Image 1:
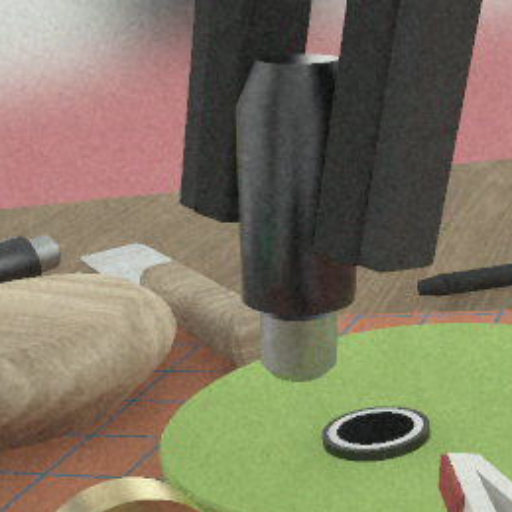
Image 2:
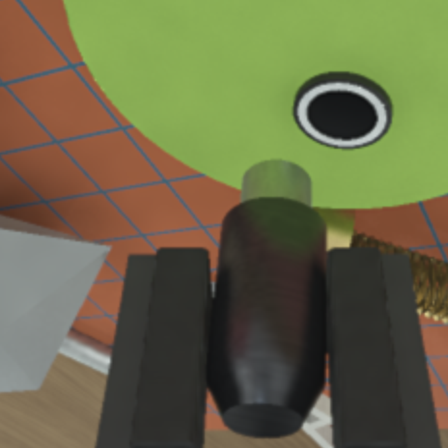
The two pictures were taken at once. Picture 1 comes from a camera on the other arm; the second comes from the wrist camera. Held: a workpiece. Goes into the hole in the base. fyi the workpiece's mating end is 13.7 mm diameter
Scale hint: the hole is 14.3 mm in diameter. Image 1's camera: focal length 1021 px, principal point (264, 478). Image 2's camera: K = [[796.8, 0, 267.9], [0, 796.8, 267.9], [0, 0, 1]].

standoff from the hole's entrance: 11.7 mm
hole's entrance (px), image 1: (375, 427)
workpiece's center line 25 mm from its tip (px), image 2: (271, 279)
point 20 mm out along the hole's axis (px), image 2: (328, 196)
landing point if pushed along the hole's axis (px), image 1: (307, 430)
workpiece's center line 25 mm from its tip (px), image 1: (298, 233)
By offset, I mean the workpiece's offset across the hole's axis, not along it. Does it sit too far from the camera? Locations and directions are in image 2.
Yes.
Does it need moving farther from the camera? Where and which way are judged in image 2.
No.
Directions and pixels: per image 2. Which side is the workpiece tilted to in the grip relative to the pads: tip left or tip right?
right
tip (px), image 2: (277, 176)
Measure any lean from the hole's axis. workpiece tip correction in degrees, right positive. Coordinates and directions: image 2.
7
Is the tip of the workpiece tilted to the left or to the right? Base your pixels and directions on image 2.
The tip is tilted to the left.
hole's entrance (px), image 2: (341, 115)
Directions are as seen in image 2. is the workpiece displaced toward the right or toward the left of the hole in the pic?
toward the left
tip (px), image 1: (298, 371)
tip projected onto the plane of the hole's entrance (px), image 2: (287, 132)
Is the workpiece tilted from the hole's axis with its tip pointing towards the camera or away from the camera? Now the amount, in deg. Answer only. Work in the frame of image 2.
5° away
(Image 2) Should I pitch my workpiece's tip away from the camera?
No.
